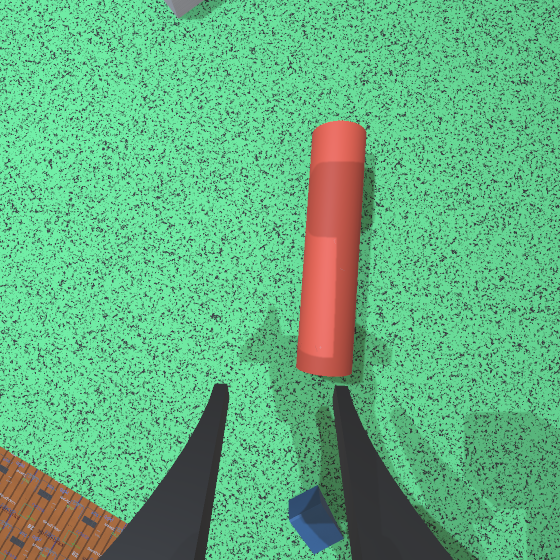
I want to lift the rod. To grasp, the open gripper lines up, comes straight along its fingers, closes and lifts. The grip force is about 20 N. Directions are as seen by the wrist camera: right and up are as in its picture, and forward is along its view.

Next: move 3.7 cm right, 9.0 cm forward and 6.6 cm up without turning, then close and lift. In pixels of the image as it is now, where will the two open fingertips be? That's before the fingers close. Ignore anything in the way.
(300, 253) and (363, 254)

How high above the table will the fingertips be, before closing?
2.6 cm

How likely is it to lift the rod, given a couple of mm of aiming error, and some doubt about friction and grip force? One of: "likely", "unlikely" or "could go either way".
likely

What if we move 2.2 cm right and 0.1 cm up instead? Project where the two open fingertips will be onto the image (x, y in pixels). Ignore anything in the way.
(280, 386) and (385, 388)

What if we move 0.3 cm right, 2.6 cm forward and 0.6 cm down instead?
(241, 382) and (329, 384)

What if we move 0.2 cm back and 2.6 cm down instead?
(227, 452) and (334, 454)

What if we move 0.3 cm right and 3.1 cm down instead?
(235, 462) and (340, 464)
